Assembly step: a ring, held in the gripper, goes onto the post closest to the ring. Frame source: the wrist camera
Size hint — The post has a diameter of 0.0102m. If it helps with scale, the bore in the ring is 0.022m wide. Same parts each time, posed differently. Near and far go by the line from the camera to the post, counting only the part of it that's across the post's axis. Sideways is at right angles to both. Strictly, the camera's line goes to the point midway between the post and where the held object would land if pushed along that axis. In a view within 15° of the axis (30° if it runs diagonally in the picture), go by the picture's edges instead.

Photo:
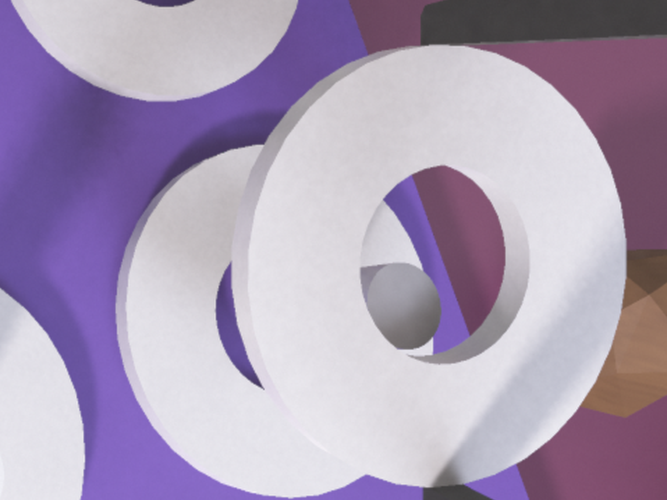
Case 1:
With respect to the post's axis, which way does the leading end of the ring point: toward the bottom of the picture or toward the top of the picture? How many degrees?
Up, 13°
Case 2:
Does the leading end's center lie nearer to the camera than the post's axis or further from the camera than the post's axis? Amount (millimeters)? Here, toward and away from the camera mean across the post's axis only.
Nearer, 1.6 mm
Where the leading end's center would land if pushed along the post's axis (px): [385, 263]

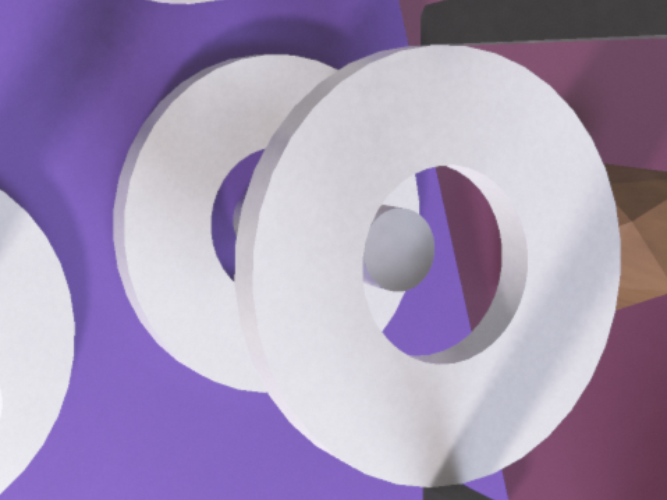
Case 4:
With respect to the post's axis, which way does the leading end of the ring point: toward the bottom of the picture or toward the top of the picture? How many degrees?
0°
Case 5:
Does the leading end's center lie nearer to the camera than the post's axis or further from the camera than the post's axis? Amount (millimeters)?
Nearer, 3.3 mm
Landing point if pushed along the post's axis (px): [376, 248]

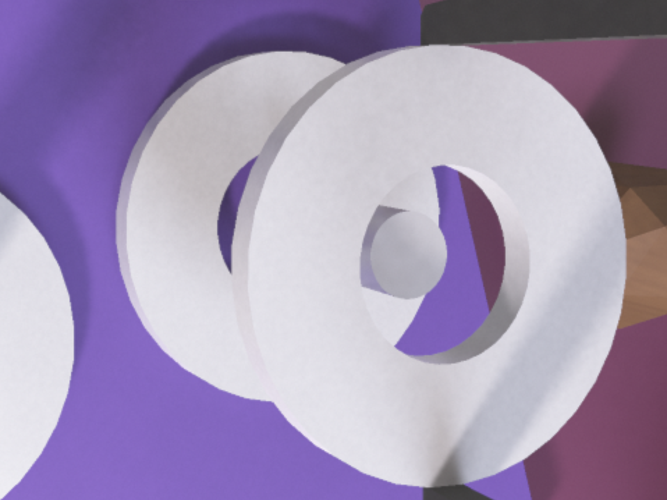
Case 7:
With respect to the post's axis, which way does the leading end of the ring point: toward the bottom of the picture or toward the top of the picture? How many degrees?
0°
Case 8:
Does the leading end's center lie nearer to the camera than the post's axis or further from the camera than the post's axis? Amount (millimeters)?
0.0 mm
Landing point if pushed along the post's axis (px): [409, 255]

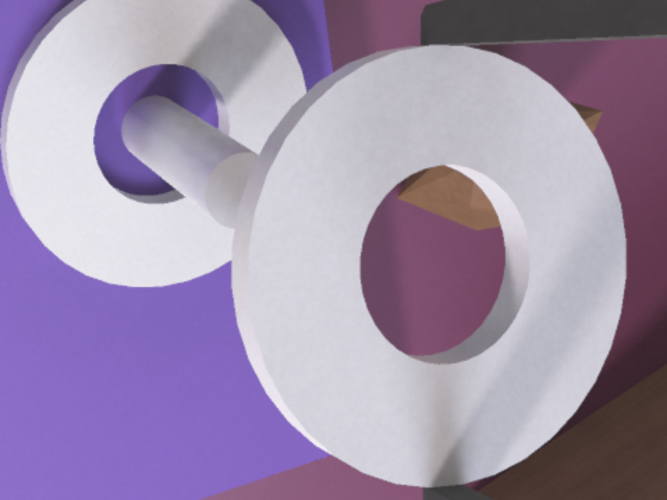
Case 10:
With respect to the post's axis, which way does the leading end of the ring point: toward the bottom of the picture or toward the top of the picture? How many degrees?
Down, 11°
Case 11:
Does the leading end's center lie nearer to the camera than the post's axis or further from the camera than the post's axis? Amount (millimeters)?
Further, 11.8 mm
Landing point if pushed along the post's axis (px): [330, 200]

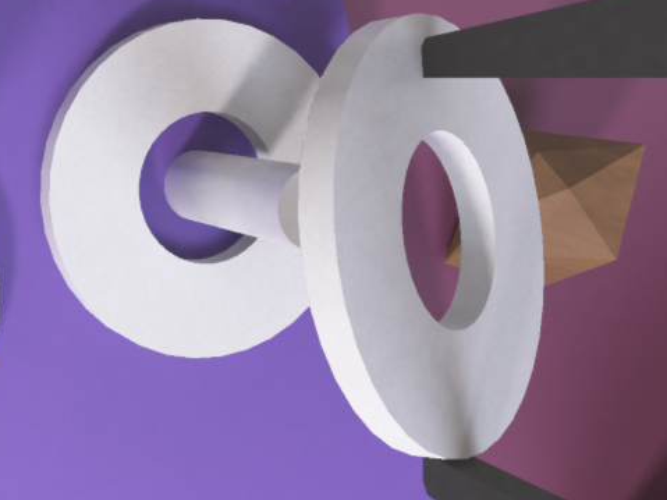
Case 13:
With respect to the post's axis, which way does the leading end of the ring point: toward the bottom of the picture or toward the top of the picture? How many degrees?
Down, 12°
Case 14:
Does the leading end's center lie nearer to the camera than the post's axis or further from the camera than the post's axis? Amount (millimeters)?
Further, 6.3 mm
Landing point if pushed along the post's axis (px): [359, 218]

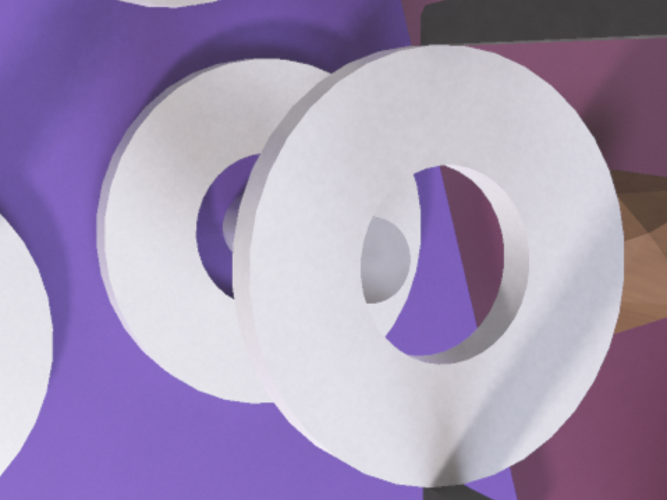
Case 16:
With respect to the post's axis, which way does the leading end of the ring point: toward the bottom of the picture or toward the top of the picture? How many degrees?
Down, 1°
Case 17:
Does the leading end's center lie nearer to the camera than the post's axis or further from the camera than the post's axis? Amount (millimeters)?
Further, 2.6 mm
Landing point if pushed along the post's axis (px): [394, 251]

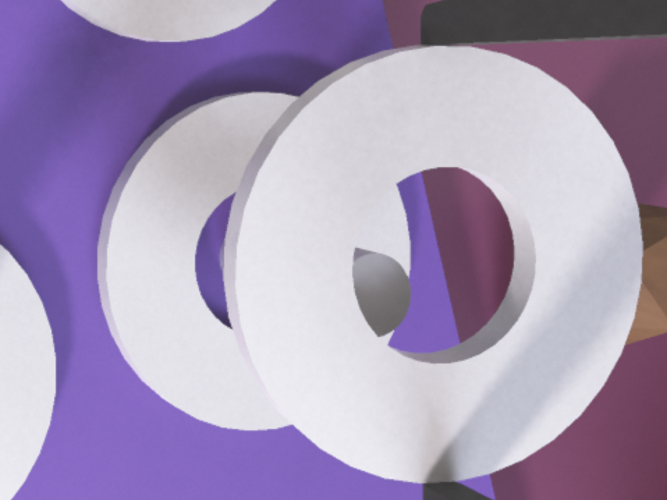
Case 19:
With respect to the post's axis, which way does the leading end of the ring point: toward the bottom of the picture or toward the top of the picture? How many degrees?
Up, 5°
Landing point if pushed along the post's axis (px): [378, 245]

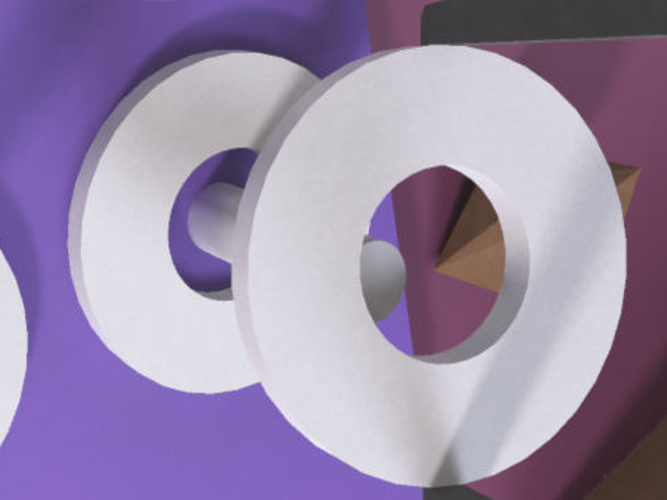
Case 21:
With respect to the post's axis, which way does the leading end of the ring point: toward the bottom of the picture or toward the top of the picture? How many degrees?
Down, 4°
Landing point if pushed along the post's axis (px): [386, 244]
